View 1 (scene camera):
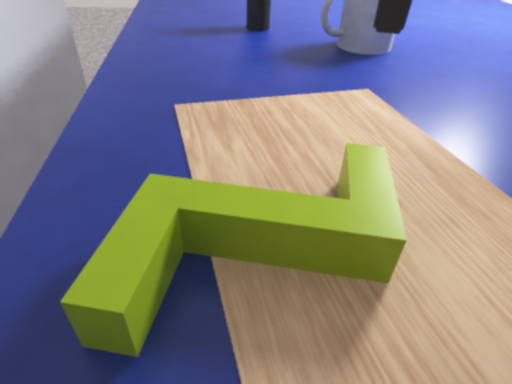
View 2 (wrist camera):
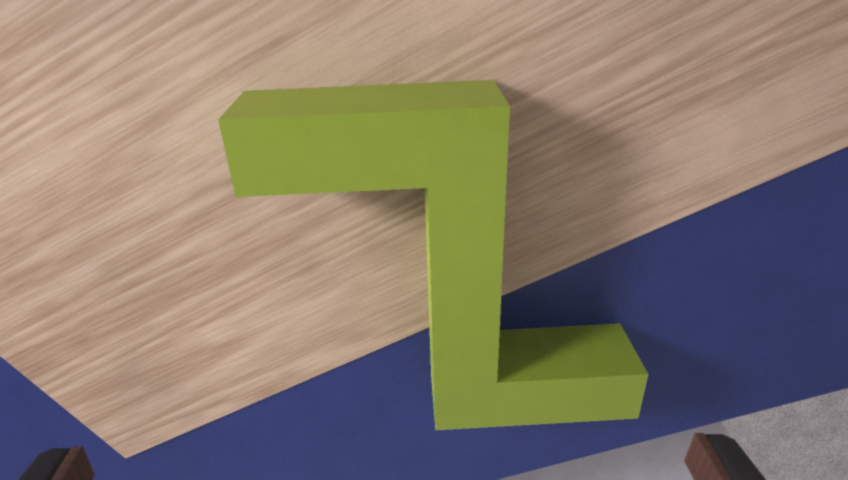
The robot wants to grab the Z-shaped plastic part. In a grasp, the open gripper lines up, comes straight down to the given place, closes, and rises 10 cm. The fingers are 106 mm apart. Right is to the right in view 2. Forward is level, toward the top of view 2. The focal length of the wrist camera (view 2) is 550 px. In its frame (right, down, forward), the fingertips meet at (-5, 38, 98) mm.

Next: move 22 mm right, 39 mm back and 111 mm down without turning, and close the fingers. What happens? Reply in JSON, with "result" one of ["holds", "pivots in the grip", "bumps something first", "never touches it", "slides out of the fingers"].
{"result": "holds"}
